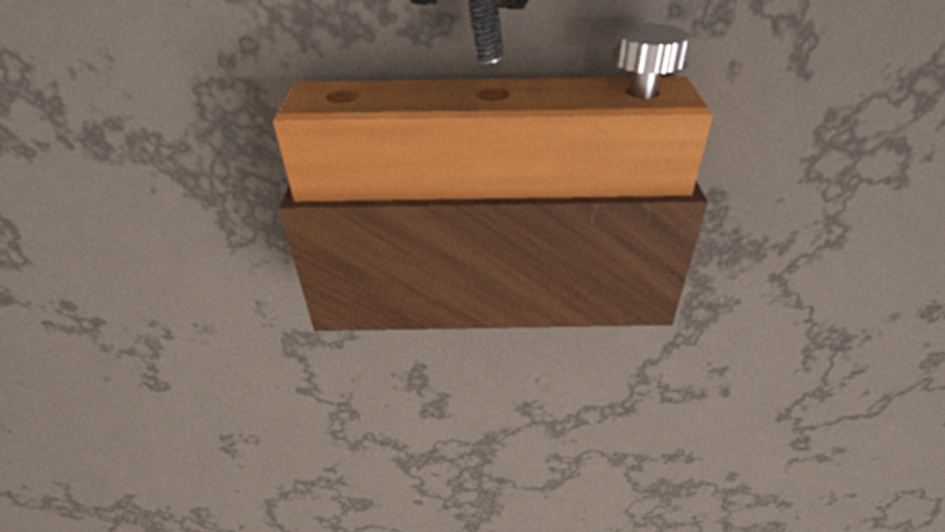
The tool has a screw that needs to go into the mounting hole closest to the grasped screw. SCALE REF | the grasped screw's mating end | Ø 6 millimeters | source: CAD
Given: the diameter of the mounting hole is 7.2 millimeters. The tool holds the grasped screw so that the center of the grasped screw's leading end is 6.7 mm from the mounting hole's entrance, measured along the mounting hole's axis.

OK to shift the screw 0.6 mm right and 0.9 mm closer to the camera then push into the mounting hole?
Not yet. Swing the screw's tail end 8° right, pivoting on its tip. Then make that move, and guide it straight in.
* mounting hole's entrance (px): [493, 94]
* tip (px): [490, 58]
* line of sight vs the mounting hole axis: 70°
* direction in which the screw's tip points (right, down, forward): [0.15, 0.68, 0.72]
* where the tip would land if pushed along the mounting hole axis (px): [490, 92]
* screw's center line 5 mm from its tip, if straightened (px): [490, 30]
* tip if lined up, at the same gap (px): [493, 59]
